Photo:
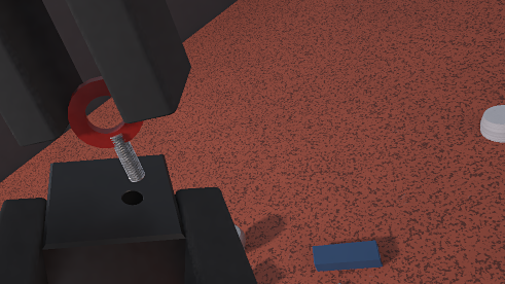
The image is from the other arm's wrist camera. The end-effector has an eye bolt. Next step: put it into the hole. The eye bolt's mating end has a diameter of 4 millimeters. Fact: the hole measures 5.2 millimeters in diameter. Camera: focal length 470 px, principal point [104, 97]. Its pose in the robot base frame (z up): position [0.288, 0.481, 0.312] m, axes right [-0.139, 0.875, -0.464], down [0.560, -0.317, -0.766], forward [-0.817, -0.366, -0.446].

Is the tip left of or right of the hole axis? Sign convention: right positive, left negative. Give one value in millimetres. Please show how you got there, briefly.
Tip at [137, 177], hole at [132, 197]
Gap along the axis ≈ 6.4 mm
Pushed straight in, it lands at [138, 197]
Its miss has a component of 6.0 px right
Scale that way ≈ 4.09 px/mm
Offset = 6.0 / 4.09 = 1.5 mm
Final answer: +1.5
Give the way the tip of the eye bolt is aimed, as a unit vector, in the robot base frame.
[0.11, -0.04, -0.99]
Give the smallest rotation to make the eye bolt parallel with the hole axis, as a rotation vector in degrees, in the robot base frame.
[-21, 1, -2]
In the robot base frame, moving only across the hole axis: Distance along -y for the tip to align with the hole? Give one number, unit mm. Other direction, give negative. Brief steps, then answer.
Move right ≈ -1.5 mm, along [-0.12, 0.91, -0.41]
Move farther from the camera ≈ 0.2 mm, along [-0.99, -0.14, -0.03]
y: -1.5 × 0.91 + 0.2 × -0.14 = -1.4 mm
Final answer: +1.4
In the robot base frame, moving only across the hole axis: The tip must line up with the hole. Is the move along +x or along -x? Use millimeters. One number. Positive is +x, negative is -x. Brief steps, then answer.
Move right ≈ -1.5 mm, along [-0.12, 0.91, -0.41]
Move farther from the camera ≈ 0.2 mm, along [-0.99, -0.14, -0.03]
x: -1.5 × -0.12 + 0.2 × -0.99 = 0.0 mm
Final answer: 0.0
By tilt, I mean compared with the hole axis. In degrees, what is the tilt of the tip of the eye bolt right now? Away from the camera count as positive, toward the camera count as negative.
-5°
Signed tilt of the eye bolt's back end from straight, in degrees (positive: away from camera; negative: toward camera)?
+5°
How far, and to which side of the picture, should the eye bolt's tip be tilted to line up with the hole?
21° to the left
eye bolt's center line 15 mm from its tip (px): [112, 125]
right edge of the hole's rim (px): [143, 197]
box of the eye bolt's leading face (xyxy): [130, 171, 145, 182]
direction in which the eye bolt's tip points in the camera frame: [0.41, 0.84, 0.37]
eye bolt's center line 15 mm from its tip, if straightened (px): [135, 123]
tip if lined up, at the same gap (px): [131, 176]
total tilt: 21°
